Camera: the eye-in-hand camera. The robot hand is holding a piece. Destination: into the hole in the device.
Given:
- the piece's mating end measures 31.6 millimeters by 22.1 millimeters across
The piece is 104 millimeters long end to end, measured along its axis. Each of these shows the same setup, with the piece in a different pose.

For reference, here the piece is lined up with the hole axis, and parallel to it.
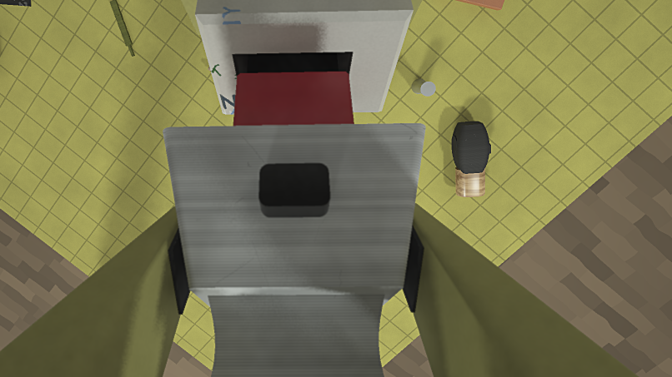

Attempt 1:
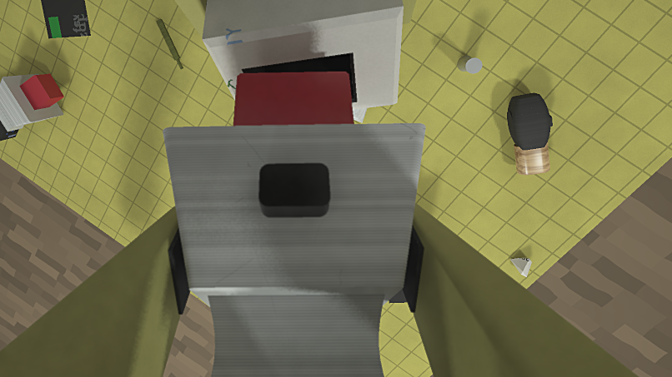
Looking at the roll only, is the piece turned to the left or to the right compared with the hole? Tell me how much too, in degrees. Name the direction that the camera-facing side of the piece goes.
10° right
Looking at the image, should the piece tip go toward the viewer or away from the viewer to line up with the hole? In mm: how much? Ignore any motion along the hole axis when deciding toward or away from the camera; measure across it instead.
7 mm away
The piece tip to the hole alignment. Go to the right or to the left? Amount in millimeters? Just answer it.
3 mm right
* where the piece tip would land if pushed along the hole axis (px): (292, 73)
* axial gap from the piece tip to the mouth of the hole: 9 mm

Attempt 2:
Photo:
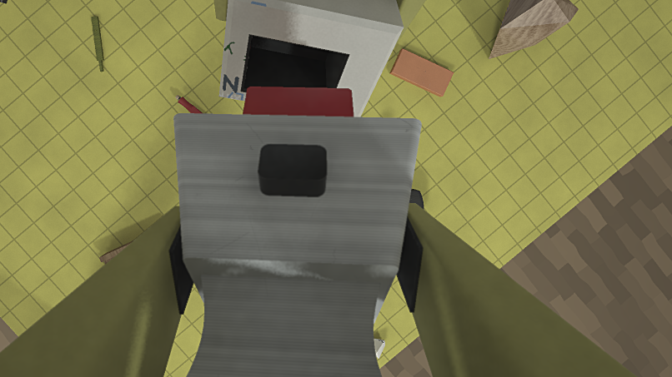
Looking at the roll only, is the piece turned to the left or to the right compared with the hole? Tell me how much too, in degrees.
13° left
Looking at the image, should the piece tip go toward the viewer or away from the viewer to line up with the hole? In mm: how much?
0 mm
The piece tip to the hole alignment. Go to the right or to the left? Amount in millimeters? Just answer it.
3 mm left
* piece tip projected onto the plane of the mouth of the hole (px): (300, 73)
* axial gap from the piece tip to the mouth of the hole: 21 mm

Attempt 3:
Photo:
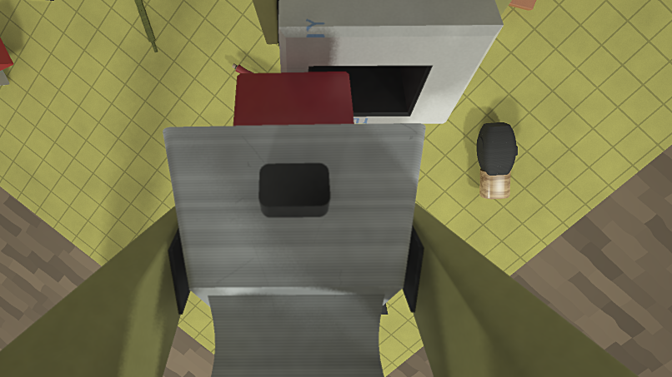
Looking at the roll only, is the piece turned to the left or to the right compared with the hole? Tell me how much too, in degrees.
0°
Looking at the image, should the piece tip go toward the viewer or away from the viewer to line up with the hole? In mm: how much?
3 mm away
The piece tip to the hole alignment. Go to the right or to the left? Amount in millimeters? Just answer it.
22 mm right
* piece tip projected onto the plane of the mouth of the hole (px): (293, 92)
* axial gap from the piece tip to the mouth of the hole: 1 mm

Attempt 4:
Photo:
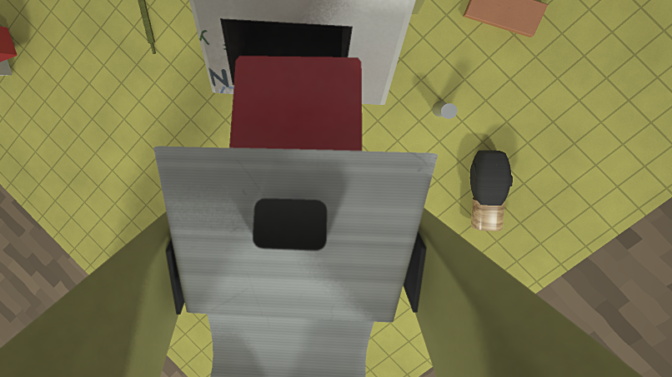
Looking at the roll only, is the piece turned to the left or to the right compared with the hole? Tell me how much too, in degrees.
0°
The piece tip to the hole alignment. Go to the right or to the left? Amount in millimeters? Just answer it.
4 mm left
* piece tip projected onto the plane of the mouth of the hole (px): (300, 60)
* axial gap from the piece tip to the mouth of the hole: 6 mm

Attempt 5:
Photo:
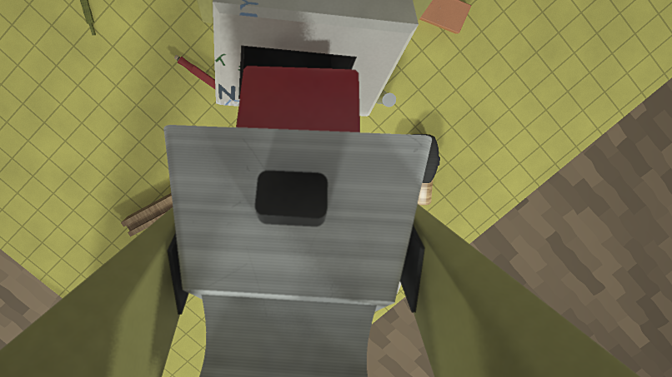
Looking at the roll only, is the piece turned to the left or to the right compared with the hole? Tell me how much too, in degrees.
9° left
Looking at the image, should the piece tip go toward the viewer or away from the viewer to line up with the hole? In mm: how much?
5 mm away
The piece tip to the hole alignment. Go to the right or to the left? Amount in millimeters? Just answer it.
2 mm left
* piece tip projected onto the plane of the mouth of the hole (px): (300, 67)
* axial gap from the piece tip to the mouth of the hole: 9 mm

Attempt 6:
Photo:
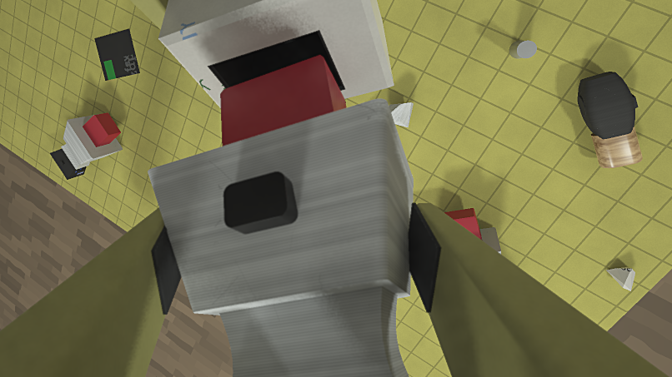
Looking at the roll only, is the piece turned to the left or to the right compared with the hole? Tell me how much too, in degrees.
0°
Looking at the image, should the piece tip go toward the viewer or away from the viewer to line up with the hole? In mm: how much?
2 mm toward
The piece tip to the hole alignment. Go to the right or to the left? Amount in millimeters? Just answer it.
2 mm left
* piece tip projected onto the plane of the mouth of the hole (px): (284, 82)
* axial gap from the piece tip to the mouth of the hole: 4 mm

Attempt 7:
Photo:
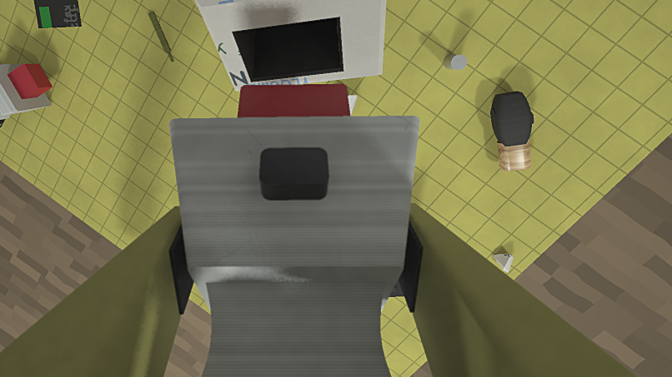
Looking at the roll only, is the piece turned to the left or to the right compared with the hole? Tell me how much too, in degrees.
8° right
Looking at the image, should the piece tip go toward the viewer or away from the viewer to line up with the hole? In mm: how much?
3 mm toward
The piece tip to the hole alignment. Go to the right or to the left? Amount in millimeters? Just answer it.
1 mm left
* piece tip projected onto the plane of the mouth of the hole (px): (293, 58)
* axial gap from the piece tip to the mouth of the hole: 22 mm
